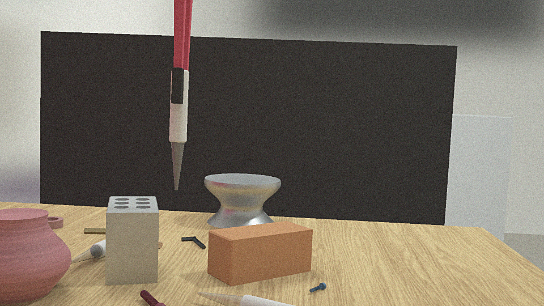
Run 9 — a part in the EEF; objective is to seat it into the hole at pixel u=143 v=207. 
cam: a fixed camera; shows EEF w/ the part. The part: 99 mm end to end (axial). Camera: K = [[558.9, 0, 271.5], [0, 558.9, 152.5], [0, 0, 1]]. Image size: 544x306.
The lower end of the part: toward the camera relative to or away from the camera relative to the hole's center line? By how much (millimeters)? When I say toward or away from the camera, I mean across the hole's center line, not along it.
Hard to tell from this view: somewhere between 13.0 mm toward and 5.0 mm away. I'd look again from closer, or from another side.
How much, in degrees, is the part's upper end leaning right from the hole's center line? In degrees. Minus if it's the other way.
0
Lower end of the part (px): [176, 189]
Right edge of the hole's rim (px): [150, 207]
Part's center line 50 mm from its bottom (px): [178, 129]
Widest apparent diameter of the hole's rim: 15 px
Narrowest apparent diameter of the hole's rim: 3 px
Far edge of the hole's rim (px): [143, 205]
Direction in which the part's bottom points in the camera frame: [-0.04, 1.00, 0.05]
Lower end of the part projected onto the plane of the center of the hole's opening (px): [175, 208]
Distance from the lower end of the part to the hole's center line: 27.5 mm
